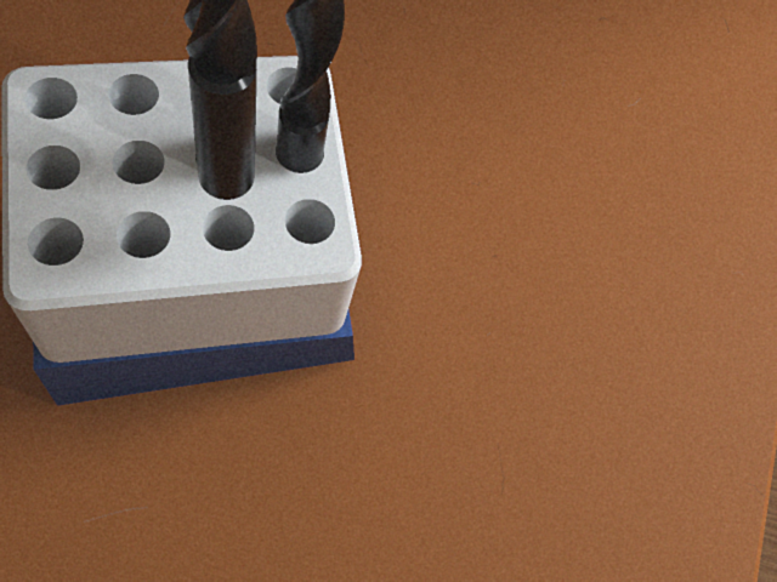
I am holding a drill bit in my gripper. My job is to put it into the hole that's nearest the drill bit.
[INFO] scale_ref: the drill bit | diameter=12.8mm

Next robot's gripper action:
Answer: It's lined up and straight, so guide it straight in.
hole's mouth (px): (228, 227)
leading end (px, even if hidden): (226, 178)
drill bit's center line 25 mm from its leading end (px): (224, 117)
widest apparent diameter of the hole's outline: 52 px
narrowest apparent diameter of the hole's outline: 46 px
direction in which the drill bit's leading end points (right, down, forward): [-0.15, 0.38, 0.91]
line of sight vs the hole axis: 26.7°
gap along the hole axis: 26 mm
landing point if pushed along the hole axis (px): (228, 227)
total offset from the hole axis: 0 mm
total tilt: 0.3°
